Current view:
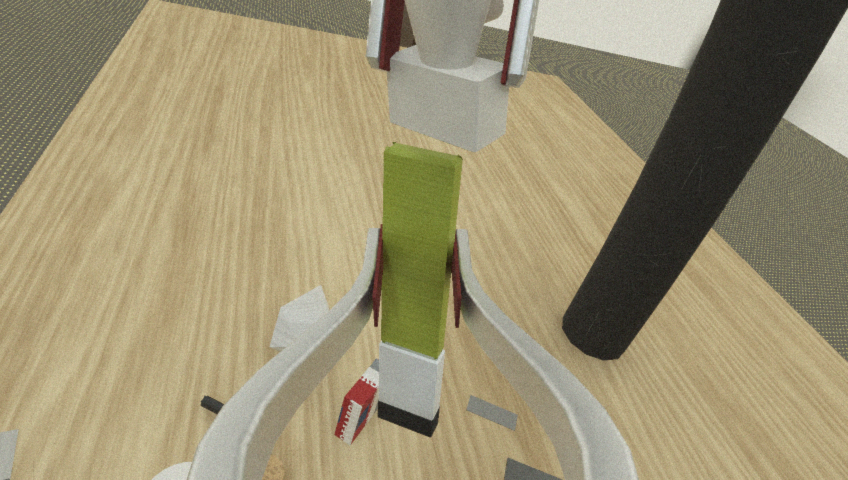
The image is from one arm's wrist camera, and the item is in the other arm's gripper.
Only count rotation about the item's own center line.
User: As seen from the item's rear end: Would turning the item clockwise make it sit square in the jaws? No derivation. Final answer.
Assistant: no
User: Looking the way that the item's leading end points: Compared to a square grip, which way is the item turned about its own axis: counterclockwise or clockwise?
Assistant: clockwise
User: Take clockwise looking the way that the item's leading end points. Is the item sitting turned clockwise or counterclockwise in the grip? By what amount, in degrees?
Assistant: clockwise, 25 deg
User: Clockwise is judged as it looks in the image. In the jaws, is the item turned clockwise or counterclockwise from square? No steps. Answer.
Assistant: clockwise
